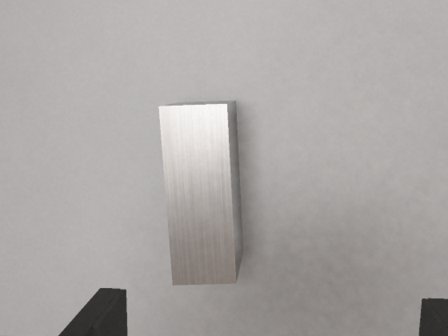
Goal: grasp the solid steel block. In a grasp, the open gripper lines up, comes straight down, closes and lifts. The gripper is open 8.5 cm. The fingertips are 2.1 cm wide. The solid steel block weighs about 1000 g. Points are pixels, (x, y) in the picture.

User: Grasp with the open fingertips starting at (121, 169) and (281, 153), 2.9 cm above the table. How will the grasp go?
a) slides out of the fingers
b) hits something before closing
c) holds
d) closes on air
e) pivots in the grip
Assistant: c
